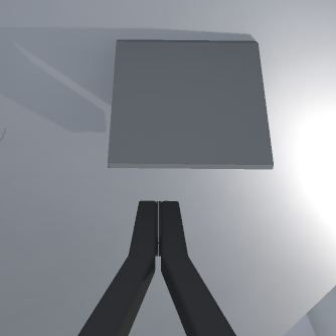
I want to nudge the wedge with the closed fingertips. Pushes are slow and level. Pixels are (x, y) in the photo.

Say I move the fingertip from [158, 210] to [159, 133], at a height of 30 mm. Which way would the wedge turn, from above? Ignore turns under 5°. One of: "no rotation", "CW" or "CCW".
CW
